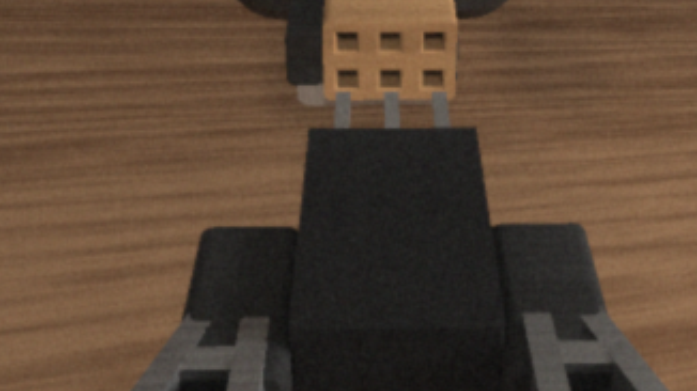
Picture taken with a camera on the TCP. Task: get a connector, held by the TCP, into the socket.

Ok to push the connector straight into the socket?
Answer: Yes. It's lined up and straight, so slide it straight in.
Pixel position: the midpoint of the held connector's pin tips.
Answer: [391, 118]
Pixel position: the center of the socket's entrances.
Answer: [389, 61]
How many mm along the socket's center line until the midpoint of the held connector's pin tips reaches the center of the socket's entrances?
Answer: 12 mm
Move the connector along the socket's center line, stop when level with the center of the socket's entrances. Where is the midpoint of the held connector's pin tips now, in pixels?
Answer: [389, 61]
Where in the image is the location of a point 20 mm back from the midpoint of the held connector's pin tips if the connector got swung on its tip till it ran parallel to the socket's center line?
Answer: [394, 240]
